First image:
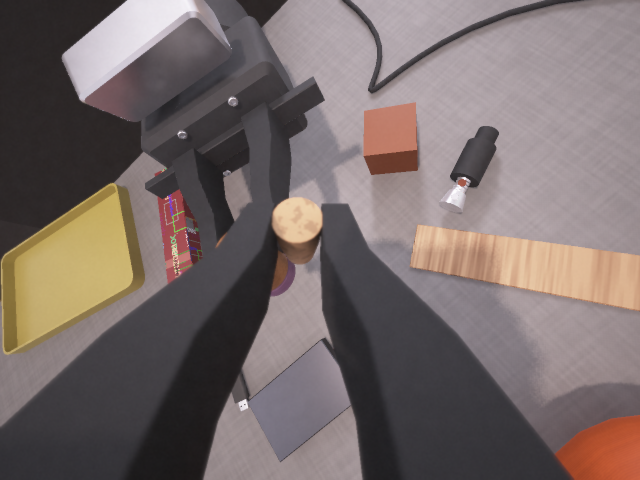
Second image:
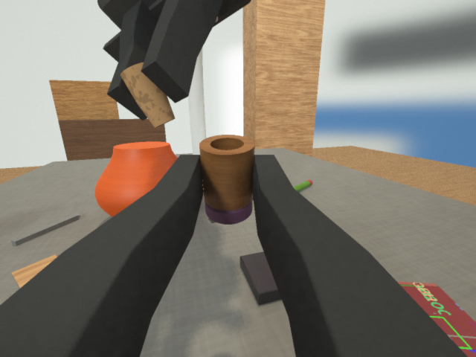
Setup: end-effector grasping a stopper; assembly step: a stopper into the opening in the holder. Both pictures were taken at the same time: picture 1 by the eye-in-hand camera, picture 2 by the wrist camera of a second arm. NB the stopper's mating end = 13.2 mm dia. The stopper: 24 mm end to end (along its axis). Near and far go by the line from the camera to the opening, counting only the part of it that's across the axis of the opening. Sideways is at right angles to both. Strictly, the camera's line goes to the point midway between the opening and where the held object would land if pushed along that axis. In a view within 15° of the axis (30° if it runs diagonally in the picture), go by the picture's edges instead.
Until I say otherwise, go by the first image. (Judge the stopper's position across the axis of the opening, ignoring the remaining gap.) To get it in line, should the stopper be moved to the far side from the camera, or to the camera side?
To the far side from the camera, 30 mm.

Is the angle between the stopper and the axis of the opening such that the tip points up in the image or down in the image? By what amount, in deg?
Down, 12.9°

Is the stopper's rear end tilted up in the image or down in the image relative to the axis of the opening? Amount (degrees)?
Up, 12.9°

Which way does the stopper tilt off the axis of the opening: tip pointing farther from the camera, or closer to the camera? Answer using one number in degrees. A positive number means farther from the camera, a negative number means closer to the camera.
22.1

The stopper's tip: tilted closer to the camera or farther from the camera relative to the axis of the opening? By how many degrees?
Farther, 22.1°
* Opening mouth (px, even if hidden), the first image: [234, 250]
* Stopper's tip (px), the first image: [300, 250]
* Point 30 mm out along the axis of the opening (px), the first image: [175, 217]
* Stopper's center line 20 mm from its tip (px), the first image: [297, 225]
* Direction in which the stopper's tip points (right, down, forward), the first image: [-0.03, 0.40, 0.91]
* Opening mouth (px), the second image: [227, 143]
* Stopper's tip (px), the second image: [165, 123]
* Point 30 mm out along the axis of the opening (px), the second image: [224, 58]
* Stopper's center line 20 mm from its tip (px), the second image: [141, 79]
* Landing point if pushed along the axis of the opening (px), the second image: [166, 131]
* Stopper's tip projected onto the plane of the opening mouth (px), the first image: [304, 254]
